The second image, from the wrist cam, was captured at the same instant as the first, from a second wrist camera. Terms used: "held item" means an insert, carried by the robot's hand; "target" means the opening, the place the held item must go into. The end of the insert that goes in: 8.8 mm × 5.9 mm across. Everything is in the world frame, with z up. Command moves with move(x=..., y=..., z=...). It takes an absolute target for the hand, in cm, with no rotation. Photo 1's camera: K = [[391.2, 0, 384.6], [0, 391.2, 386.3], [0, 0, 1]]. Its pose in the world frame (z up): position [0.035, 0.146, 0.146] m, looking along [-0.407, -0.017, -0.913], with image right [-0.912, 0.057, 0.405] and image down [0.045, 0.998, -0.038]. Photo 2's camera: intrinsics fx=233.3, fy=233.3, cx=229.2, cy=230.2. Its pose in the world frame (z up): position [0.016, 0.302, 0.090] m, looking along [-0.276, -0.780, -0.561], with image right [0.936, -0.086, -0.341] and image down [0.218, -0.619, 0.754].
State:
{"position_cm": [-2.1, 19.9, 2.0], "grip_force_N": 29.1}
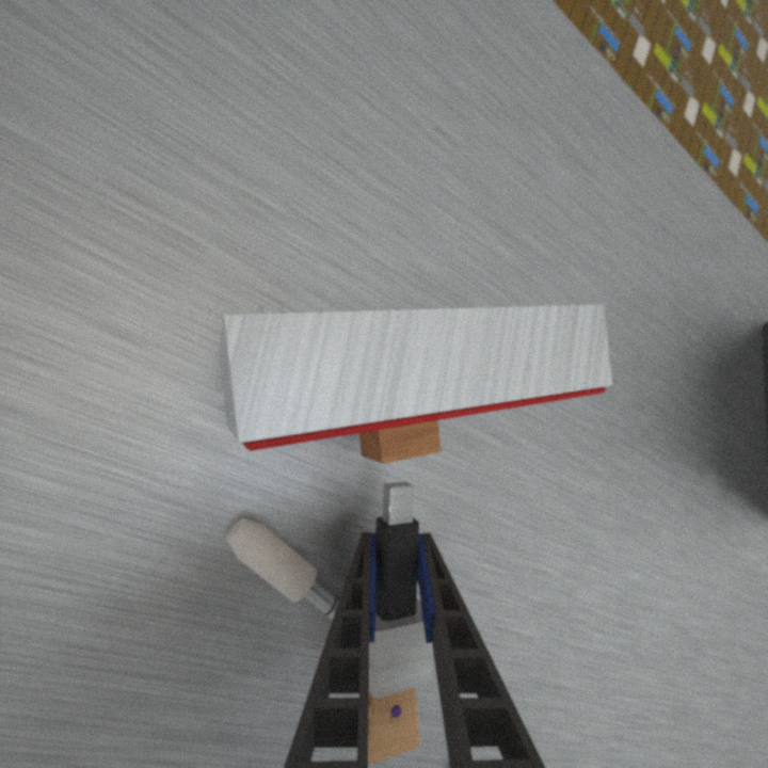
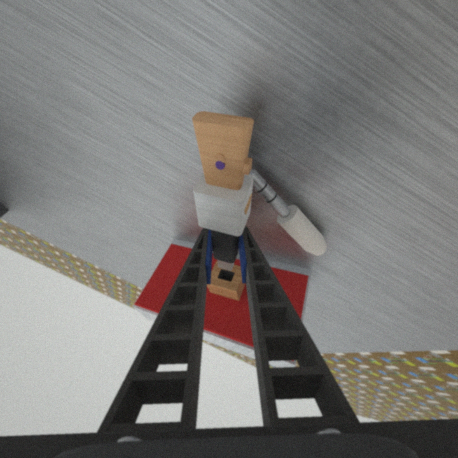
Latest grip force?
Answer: 29.1 N
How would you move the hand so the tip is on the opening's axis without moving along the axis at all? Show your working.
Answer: Now at [-2.1, 19.9, 2.0]
Move by [-0.1, 0.0, 0.2]
x: -2.1 - 0.1 = -2.2
y: 19.9 + 0.0 = 19.9
z: 2.0 + 0.2 = 2.2
=> move(x=-2.2, y=19.9, z=2.2)
